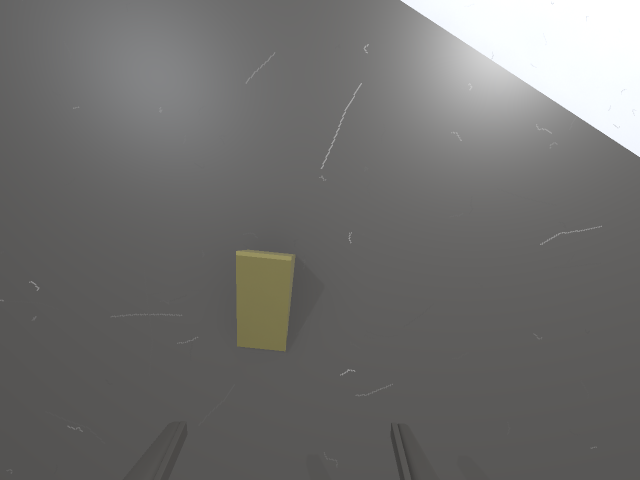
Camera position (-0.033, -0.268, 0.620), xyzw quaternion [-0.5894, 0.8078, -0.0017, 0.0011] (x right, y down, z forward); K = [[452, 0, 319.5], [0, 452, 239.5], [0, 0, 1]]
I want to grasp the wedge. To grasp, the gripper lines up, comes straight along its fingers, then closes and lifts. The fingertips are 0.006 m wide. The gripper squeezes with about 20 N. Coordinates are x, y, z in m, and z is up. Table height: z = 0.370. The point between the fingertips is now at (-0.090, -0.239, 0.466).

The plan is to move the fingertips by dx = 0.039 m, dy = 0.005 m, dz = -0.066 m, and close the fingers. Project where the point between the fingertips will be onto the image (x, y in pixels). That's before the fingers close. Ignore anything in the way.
(264, 299)

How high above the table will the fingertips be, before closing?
0.030 m

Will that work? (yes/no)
no
